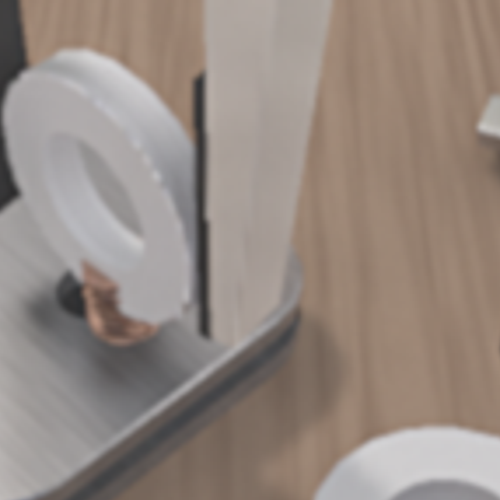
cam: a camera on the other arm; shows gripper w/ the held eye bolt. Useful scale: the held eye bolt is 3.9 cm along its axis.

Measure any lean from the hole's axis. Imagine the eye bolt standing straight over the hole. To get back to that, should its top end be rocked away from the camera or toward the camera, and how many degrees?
Toward the camera, 3.0 degrees.
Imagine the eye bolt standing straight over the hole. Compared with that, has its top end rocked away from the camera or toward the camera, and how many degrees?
Away from the camera, 3.0 degrees.
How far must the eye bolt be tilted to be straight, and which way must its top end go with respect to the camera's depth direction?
3.0 degrees, top end toward the camera
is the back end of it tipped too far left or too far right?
left
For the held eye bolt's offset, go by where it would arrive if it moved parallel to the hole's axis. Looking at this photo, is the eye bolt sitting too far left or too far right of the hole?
It's sitting too far right.
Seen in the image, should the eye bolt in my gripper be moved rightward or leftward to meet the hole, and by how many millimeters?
Leftward, 3.8 mm
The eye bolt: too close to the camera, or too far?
Too close
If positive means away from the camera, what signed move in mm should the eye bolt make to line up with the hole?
+6.1 mm
